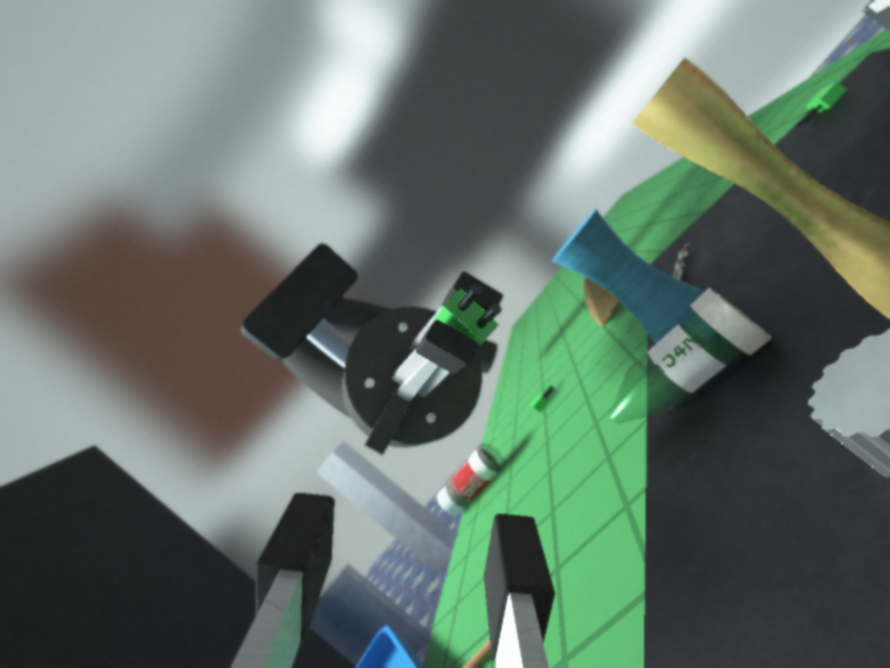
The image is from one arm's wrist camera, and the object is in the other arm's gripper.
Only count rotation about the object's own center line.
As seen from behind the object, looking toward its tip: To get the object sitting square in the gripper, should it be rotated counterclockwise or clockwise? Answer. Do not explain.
Clockwise

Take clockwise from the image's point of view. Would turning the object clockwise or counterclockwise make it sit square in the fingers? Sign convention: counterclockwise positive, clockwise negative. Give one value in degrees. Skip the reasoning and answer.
+14

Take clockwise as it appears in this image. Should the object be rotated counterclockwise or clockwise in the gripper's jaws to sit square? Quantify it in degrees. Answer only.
Counterclockwise, 14 degrees
